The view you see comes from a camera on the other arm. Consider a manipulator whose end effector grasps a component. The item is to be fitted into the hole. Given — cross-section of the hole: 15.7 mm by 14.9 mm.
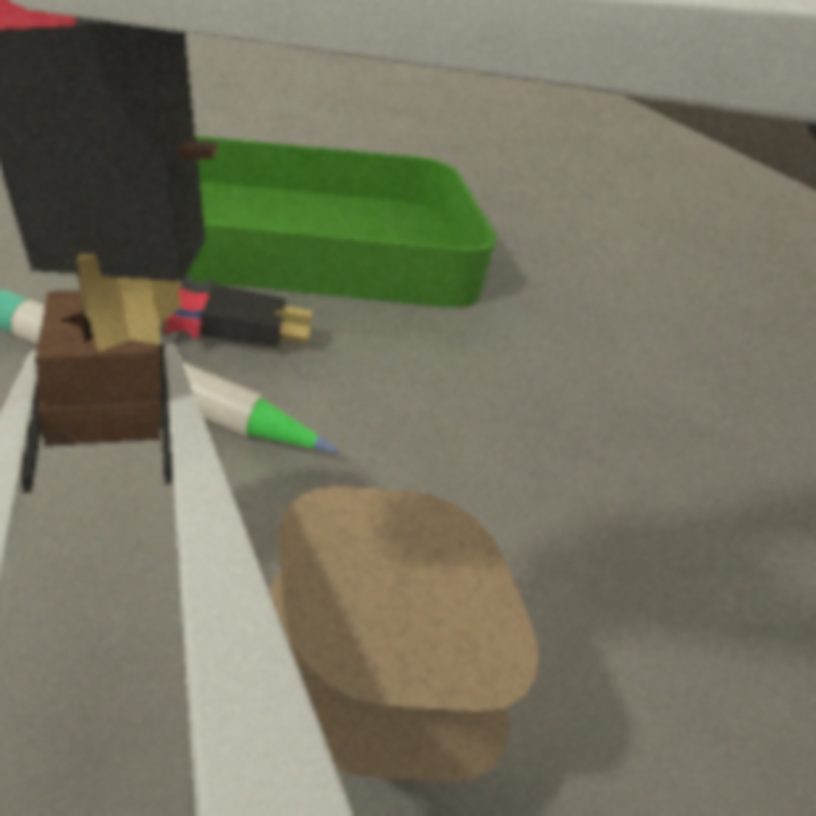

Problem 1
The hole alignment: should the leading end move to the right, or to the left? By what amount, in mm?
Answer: left, 5 mm
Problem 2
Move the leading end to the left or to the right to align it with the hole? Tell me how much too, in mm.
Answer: left, 5 mm
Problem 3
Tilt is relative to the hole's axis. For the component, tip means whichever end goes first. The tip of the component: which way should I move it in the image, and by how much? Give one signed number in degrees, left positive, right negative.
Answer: 8°
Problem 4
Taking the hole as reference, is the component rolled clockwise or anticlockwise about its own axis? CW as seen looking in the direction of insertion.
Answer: clockwise
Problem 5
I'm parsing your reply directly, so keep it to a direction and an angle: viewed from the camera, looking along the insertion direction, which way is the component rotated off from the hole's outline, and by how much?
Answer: clockwise 22°
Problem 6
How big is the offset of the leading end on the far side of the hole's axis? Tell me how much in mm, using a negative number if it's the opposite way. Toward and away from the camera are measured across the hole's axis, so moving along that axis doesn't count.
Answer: -44
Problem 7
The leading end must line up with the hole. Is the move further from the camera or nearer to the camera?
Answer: further
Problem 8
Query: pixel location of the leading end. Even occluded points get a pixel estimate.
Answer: (132, 322)
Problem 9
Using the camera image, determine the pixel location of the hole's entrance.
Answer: (99, 318)
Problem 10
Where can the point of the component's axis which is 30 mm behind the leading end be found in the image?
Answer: (88, 99)
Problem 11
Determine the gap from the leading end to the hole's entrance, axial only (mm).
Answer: 31 mm
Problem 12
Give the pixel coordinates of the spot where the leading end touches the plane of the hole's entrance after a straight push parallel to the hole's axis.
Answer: (137, 495)
